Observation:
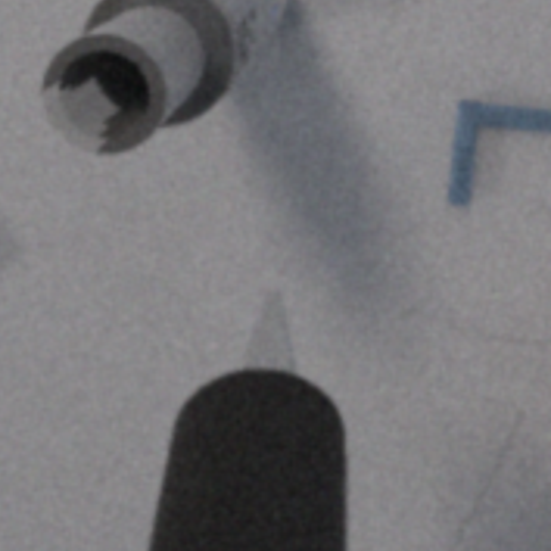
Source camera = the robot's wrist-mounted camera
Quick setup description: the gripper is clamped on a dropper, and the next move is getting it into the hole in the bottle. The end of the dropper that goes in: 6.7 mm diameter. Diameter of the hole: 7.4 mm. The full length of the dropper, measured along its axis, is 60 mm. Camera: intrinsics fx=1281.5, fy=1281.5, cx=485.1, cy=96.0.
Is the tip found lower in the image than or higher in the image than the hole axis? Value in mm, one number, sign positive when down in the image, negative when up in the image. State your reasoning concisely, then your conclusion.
Tip at (273, 295), hole at (104, 94)
Gap along the axis ≈ 1.8 mm
Pushed straight in, it lands at (275, 288)
Its miss has a component of 196.2 px down in the image
Scale that way ≈ 11.57 px/mm
Offset = 196.2 / 11.57 = 17.0 mm
Final answer: 17.0
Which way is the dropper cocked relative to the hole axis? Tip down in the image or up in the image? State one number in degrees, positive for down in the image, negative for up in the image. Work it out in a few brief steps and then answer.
Tip at (273, 295)
30 mm back along its center line: (251, 532)
If it were straight, that would be at (226, 456)
The difference has a component of 80.7 px down in the image
At about 15.07 px/mm, that's 80.7 / 15.07 = 5.4 mm
Its rear end leans asin(5.4 / 30) = 10° that way, so its tip points up in the image
Final answer: -10
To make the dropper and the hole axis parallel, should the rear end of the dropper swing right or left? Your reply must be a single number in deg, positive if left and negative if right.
2
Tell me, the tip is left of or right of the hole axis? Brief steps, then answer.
Tip at (273, 295), hole at (104, 94)
Gap along the axis ≈ 1.8 mm
Pushed straight in, it lands at (275, 288)
Its miss has a component of 162.6 px right
Scale that way ≈ 12.07 px/mm
Offset = 162.6 / 12.07 = 13.5 mm
Final answer: Right
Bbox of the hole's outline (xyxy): [58, 50, 150, 138]
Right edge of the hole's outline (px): (149, 94)
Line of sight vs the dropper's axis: 29 degrees
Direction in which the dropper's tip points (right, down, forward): [-0.11, -0.35, 0.93]
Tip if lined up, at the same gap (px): (99, 98)
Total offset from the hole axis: 21.7 mm
